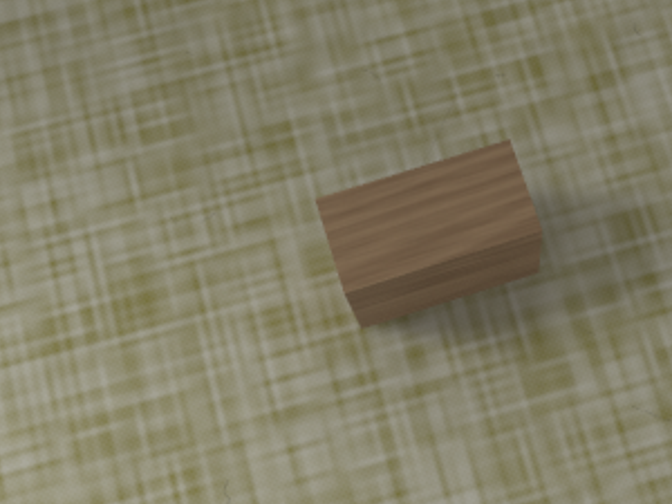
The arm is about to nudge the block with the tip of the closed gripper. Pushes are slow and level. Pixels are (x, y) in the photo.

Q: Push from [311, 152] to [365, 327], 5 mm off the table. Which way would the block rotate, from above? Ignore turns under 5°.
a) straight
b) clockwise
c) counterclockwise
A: c
